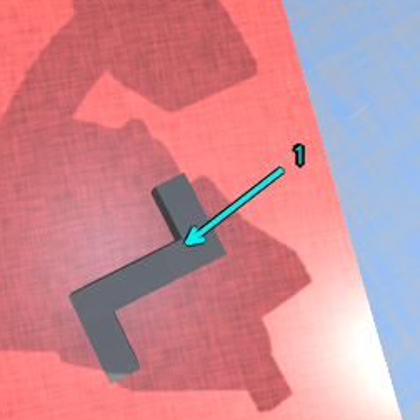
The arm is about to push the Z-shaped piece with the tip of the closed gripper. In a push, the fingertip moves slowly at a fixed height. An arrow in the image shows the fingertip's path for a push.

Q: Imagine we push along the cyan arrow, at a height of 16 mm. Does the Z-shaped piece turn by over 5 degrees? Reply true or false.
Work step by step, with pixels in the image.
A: The push goes from [281, 170] to [188, 242].
In the image, it goes mostly left.
The center of mass is at [145, 274].
The push's line passes through the center of mass.
Pushing left, through the center of mass, slides it with almost no turn.
Answer: false
